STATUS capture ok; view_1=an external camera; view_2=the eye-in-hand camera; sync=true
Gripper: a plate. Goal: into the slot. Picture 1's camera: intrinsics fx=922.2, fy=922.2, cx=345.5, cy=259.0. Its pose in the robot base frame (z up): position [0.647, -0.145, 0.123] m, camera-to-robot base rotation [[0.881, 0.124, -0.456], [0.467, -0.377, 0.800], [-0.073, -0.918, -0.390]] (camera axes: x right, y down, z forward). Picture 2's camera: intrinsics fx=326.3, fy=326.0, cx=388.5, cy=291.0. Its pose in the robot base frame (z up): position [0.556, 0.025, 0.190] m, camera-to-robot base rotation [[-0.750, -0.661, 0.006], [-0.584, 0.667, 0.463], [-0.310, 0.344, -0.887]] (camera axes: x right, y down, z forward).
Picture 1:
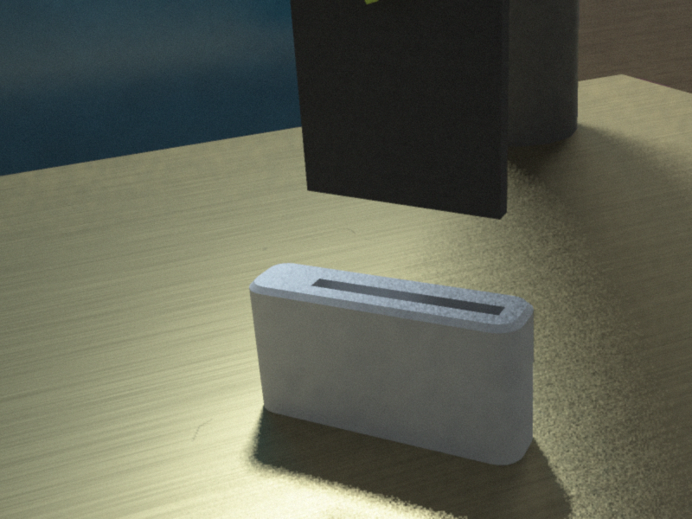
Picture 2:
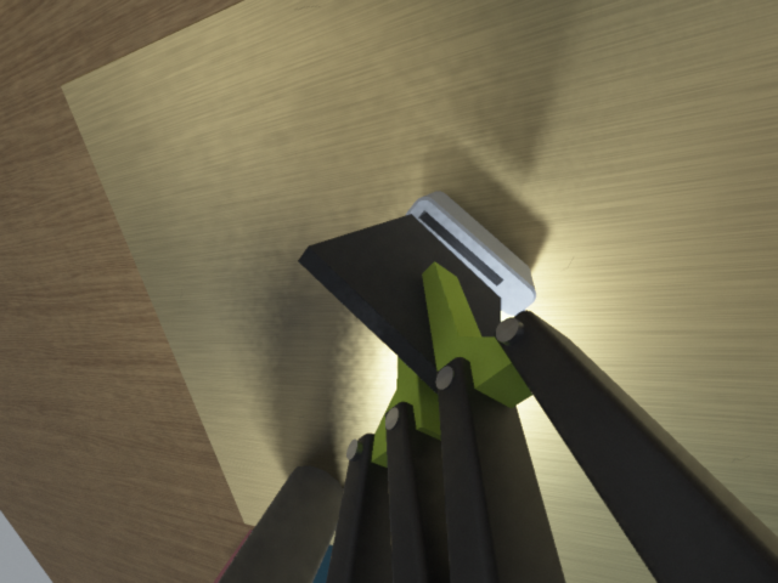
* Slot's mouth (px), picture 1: (403, 295)
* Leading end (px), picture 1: (402, 201)
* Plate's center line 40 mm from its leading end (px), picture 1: (396, 55)
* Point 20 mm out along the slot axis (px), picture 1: (400, 230)
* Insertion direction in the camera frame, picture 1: [0.07, 0.92, 0.39]
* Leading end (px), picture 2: (452, 259)
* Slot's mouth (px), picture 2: (460, 248)
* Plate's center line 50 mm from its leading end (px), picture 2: (433, 289)
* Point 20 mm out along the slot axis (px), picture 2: (456, 257)
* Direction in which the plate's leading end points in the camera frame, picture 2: [0.31, -0.29, 0.91]
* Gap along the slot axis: 29.0 mm
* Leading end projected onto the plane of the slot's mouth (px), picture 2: (459, 245)
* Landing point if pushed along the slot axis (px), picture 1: (407, 297)

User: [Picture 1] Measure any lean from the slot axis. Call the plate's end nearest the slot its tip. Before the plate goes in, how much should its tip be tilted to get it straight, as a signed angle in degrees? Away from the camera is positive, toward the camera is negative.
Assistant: -3.1°

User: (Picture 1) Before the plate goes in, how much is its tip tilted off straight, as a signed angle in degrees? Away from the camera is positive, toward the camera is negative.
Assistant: +3.1°

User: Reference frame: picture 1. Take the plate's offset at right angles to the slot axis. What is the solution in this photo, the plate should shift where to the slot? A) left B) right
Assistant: A

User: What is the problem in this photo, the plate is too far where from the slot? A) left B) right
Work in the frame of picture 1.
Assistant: B
